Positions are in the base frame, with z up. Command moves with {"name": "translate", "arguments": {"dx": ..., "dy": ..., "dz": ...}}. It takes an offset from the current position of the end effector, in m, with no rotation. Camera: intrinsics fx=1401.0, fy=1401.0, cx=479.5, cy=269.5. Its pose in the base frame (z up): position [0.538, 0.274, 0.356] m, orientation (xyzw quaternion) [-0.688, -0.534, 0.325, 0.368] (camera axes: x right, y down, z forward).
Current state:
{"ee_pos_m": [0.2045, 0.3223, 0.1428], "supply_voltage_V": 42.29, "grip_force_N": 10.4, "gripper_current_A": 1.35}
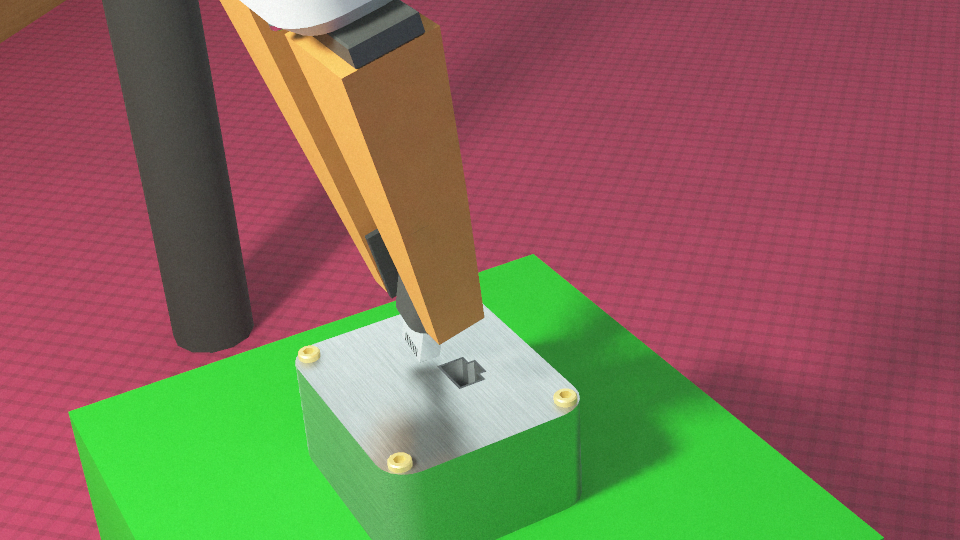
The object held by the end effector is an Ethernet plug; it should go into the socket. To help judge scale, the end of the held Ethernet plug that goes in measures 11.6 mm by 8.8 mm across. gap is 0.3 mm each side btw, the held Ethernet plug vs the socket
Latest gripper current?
1.35 A
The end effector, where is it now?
[0.2045, 0.3223, 0.1428]
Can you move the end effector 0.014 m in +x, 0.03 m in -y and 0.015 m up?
{"name": "translate", "arguments": {"dx": 0.0140, "dy": -0.0300, "dz": 0.0150}}
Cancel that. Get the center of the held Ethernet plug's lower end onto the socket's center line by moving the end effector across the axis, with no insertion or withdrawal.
{"name": "translate", "arguments": {"dx": 0.0108, "dy": 0.0097, "dz": 0.0000}}
